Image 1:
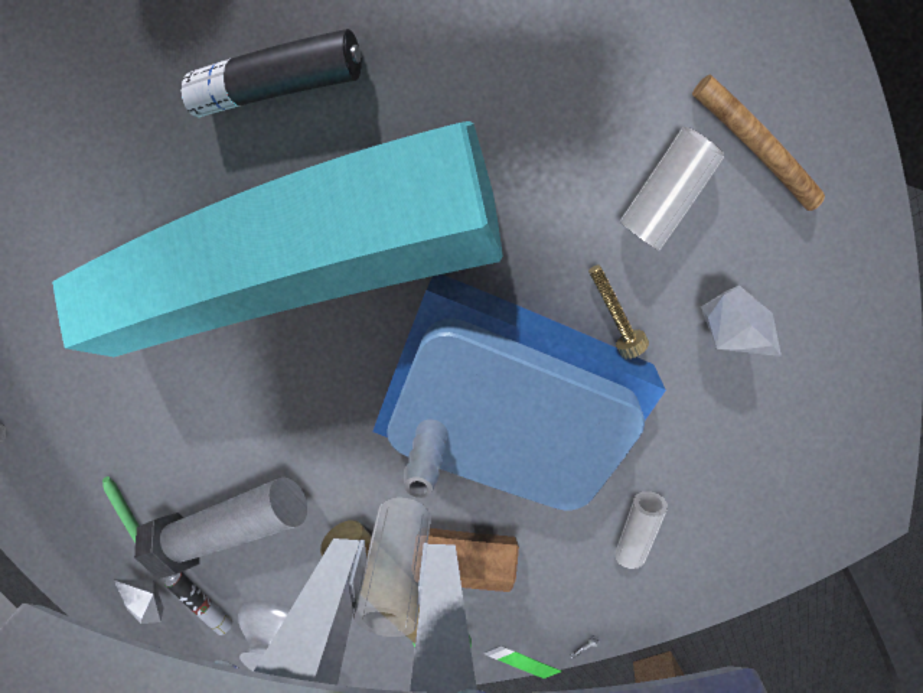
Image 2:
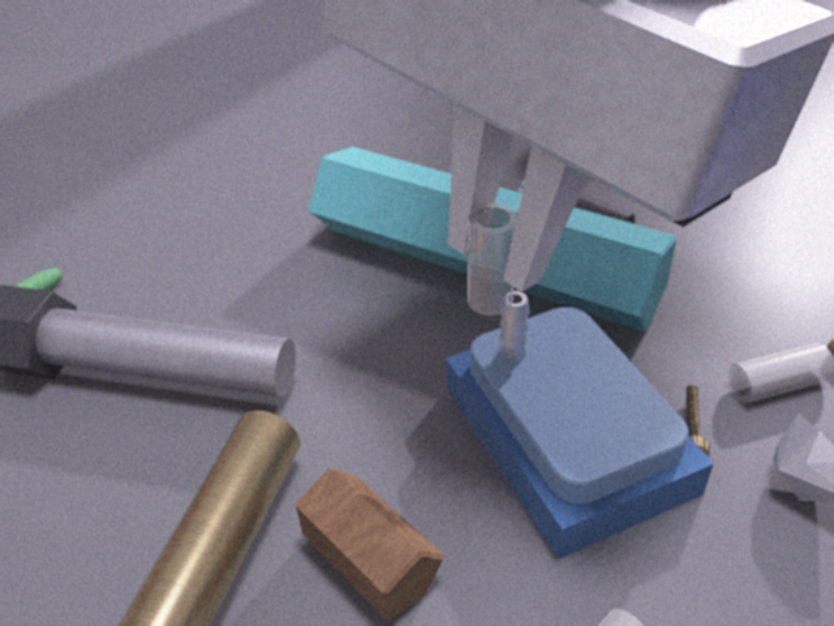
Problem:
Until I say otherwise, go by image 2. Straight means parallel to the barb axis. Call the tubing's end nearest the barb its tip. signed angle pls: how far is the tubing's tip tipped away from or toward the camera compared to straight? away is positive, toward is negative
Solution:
+3°
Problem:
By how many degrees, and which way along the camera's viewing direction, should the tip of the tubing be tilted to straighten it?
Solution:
3° toward the camera
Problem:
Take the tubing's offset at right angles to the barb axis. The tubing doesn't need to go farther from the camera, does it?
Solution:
Yes, it does.
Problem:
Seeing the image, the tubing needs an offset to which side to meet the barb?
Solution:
The right
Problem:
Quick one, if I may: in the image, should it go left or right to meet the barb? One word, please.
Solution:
right
